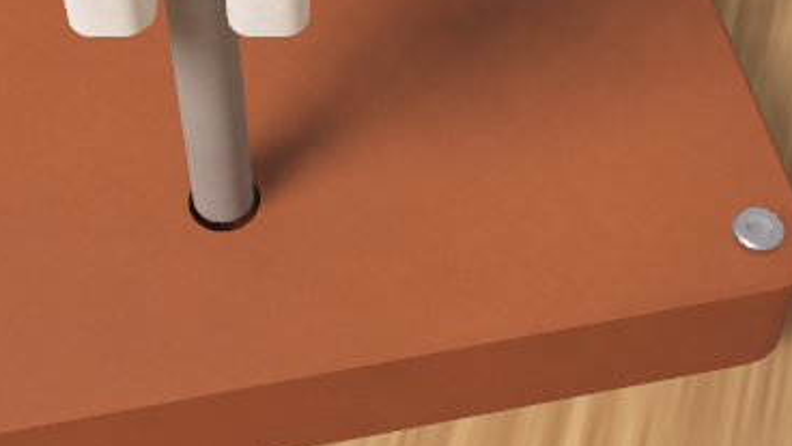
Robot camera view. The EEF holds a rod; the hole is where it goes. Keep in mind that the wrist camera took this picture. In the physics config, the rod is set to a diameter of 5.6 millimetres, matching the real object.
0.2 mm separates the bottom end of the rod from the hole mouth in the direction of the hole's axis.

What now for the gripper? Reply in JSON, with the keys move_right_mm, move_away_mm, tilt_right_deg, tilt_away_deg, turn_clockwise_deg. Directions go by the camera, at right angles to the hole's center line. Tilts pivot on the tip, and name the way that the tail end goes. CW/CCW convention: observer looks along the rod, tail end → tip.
{"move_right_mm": 0.0, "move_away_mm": 0.1, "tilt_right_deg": 0, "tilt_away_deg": 0, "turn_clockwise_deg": 0}
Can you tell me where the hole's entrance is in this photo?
(224, 200)
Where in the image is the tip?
(223, 200)
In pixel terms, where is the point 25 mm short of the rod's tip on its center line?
(204, 36)
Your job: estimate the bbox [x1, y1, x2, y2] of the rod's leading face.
[201, 181, 246, 219]
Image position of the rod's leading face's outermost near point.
(226, 219)
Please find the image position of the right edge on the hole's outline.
(260, 196)
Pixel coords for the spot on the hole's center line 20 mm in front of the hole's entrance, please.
(209, 72)
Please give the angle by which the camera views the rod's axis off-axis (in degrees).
32.2°
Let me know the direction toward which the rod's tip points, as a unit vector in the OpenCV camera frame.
[0.00, 0.61, 0.79]
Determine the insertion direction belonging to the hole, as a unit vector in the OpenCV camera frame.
[0.00, 0.61, 0.79]
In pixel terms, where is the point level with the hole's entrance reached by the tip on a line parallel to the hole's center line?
(224, 201)
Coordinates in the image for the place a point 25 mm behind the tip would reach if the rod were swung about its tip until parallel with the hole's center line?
(204, 35)
